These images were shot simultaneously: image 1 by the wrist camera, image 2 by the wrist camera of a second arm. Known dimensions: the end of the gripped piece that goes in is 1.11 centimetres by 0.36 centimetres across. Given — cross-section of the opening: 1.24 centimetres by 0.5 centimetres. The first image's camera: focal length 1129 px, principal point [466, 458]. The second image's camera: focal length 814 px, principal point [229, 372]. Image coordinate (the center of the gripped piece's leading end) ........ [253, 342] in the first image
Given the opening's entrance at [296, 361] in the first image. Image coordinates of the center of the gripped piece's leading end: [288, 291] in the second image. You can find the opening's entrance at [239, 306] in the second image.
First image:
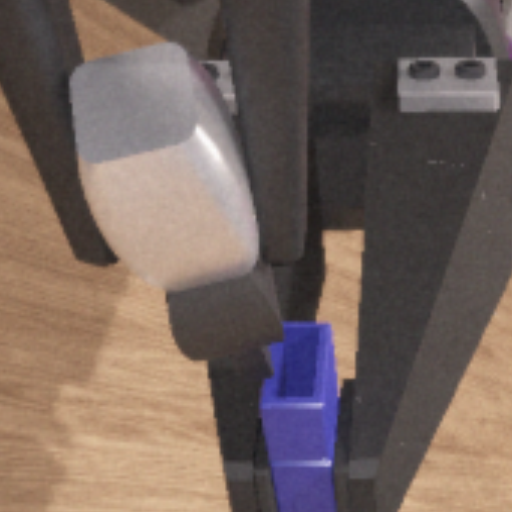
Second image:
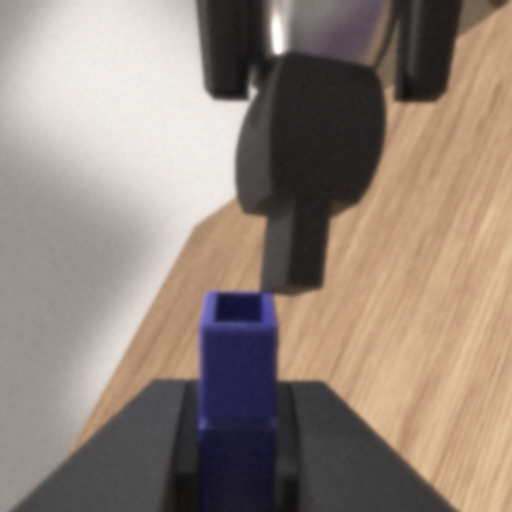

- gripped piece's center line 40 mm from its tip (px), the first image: [136, 107]
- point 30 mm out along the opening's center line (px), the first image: [262, 135]
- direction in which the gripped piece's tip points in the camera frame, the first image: [0.08, 0.41, 0.91]
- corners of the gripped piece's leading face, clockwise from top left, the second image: [259, 292], [286, 284], [321, 289], [291, 296]
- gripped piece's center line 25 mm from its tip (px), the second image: [315, 41]
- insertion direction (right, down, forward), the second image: [-0.01, 0.95, 0.32]
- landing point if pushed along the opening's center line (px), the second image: [288, 310]
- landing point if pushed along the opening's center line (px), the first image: [255, 355]

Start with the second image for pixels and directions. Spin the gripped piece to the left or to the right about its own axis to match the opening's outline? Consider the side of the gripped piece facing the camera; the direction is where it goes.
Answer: left

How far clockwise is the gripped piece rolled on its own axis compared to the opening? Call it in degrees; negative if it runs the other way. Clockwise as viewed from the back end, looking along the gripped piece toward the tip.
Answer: -11.0

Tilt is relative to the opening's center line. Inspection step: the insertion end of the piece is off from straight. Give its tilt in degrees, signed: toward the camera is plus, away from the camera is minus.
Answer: 18.8°

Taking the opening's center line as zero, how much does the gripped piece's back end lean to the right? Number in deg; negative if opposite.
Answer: +4.7

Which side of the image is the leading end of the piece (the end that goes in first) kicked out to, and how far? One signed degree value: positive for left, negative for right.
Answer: 4.7°

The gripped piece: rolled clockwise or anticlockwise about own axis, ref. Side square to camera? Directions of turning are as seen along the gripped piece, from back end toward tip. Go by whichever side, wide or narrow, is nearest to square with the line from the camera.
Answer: anticlockwise

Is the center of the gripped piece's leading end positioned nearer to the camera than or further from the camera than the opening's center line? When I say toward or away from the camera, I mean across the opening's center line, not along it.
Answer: nearer

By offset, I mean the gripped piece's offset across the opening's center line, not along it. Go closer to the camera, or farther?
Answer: Farther.

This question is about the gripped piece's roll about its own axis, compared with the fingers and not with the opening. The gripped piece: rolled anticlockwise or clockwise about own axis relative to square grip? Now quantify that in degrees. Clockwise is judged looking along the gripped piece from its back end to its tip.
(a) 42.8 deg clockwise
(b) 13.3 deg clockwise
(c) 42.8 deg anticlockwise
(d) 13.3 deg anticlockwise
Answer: d

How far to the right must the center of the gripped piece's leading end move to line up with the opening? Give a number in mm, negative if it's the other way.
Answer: -4.9

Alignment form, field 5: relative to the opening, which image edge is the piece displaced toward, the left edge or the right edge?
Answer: Right edge

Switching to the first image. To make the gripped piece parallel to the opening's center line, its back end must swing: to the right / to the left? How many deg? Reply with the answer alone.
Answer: right, 8.7 deg

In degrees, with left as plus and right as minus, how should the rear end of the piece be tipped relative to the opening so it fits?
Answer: -8.7°
